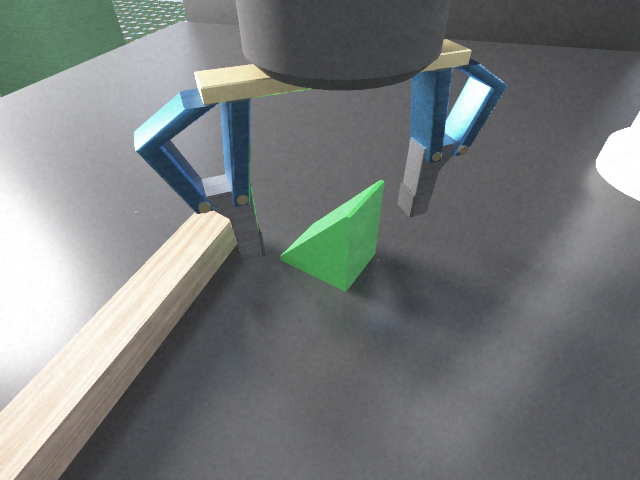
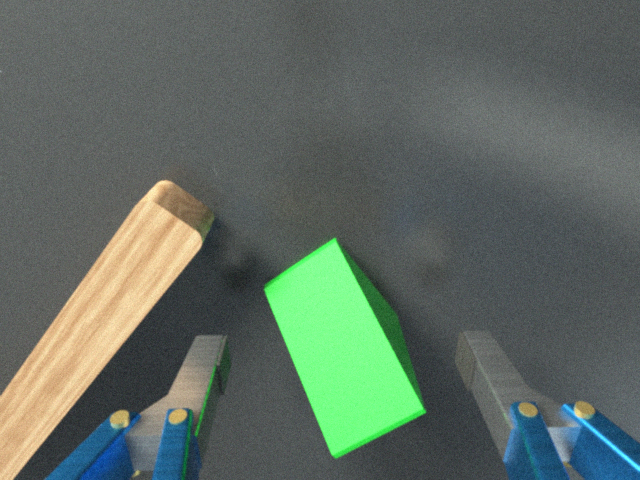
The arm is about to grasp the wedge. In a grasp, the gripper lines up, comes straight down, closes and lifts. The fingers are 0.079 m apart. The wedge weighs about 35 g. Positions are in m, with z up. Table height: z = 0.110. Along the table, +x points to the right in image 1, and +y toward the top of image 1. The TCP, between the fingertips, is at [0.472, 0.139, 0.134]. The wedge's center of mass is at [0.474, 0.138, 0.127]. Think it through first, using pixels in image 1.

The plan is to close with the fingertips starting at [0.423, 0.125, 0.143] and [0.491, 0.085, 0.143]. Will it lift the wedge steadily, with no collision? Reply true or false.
Open fingertips: [234, 233] and [389, 298]
Their height above the table: 0.033 m
Way in: clear.
Between the pads: nothing. They close 0.013 m to the side of it.
Answer: false
